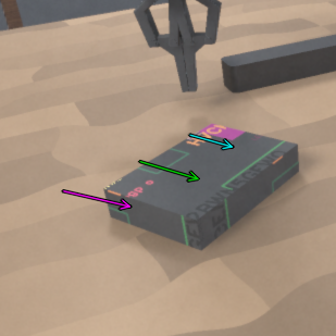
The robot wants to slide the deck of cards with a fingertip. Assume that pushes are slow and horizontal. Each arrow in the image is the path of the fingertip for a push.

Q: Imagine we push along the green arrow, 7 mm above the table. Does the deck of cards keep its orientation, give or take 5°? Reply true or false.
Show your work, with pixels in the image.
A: The push goes from [139, 161] to [197, 178].
In the image, it goes mostly right.
The center of mass is at [207, 179].
The push's line passes through the center of mass.
Pushing right, through the center of mass, slides it with almost no turn.
Answer: true
